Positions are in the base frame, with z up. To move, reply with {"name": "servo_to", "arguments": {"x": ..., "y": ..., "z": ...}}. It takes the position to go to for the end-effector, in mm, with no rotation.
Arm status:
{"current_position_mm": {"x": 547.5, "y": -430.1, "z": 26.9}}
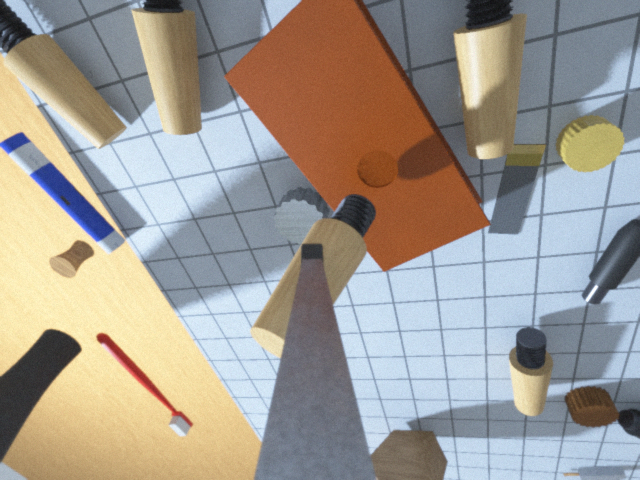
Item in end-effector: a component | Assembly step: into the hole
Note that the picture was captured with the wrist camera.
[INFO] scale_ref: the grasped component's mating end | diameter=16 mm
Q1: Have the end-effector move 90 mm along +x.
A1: {"name": "servo_to", "arguments": {"x": 637.5, "y": -430.1, "z": 26.9}}
